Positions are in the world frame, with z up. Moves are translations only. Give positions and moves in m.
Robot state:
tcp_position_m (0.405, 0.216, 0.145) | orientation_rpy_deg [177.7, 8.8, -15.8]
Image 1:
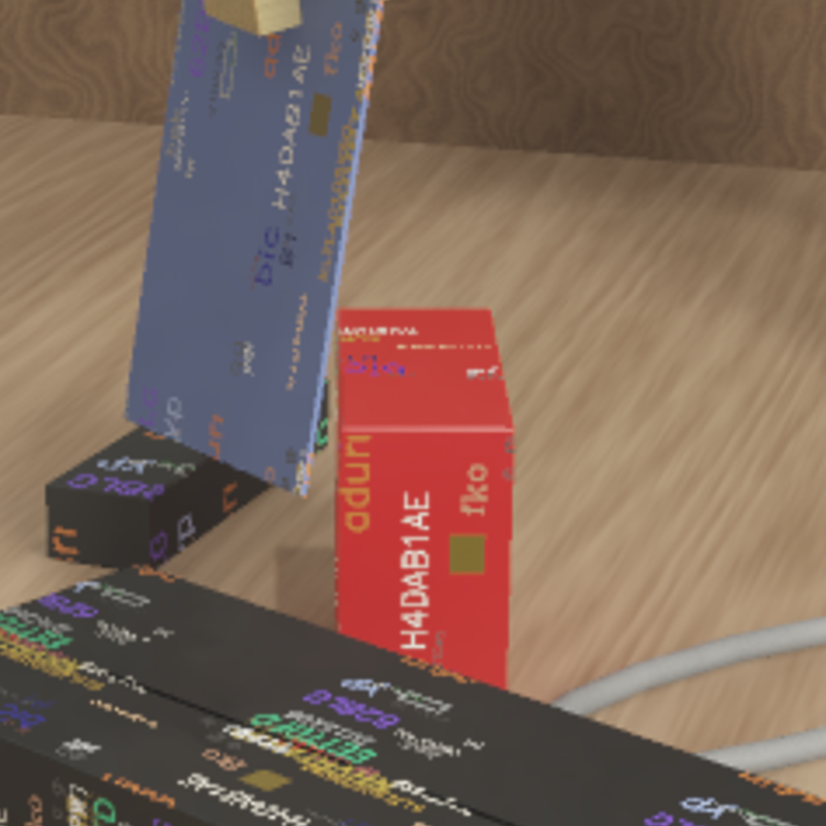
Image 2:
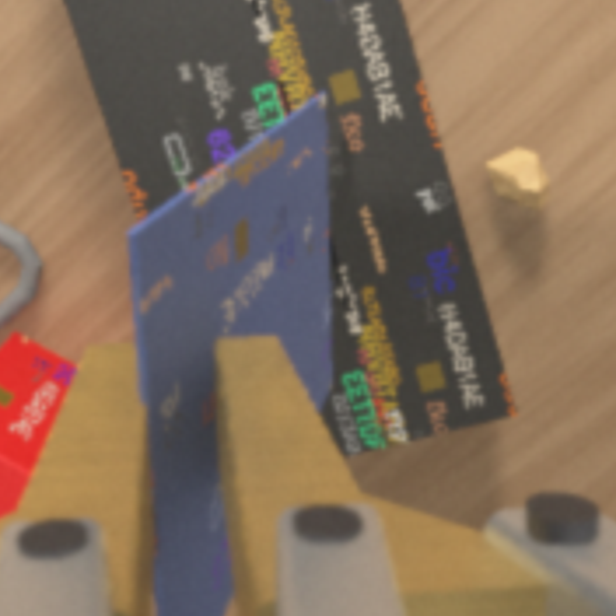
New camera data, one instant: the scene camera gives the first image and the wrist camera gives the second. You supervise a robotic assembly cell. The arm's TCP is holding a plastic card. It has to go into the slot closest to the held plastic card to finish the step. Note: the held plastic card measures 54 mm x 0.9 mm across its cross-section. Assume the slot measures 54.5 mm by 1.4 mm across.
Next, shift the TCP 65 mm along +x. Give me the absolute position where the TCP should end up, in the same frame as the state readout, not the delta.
(0.470, 0.216, 0.145)
